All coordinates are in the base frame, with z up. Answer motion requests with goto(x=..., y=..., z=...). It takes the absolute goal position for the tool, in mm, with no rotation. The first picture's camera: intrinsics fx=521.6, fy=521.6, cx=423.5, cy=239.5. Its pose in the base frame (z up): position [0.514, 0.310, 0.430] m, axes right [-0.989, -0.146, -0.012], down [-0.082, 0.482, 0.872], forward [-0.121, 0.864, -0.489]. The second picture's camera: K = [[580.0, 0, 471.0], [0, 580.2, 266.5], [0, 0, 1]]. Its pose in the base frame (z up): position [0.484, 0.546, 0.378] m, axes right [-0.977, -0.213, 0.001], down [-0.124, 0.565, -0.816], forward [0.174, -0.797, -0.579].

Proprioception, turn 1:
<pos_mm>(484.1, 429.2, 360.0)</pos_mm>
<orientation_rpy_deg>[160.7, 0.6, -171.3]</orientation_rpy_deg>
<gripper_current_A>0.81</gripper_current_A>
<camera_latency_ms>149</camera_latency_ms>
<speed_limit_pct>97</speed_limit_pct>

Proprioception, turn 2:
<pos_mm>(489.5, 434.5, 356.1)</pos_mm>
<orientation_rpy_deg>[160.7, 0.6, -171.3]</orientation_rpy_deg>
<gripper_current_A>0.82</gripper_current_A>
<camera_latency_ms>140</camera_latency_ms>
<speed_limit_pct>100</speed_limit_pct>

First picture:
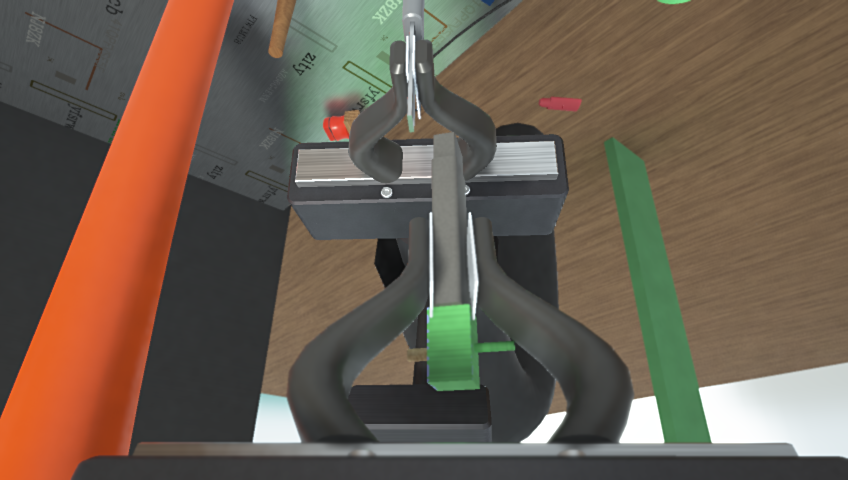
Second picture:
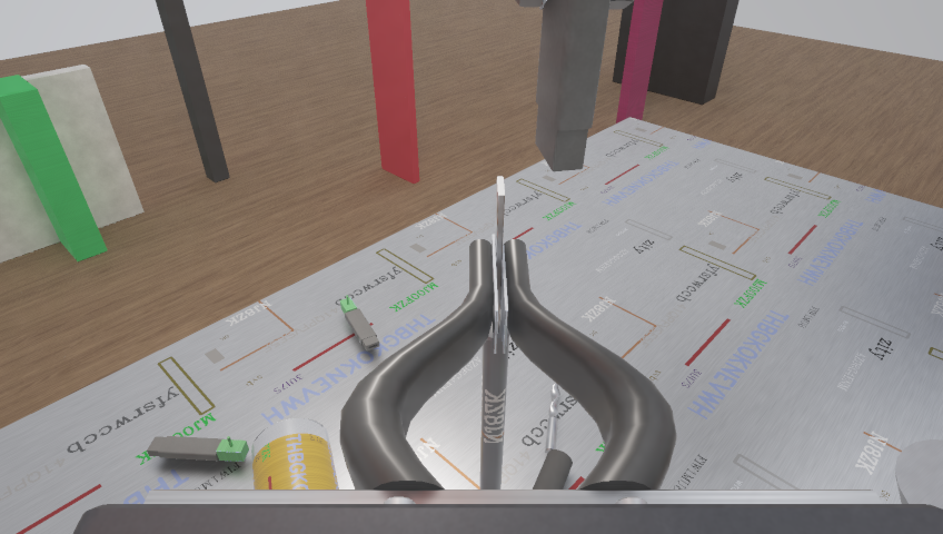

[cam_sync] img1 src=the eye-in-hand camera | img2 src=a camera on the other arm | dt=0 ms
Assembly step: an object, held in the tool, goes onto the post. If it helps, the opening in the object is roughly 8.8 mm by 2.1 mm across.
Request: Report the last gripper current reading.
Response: 0.82 A
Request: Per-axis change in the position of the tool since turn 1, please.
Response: (5.4, 5.3, -3.9)
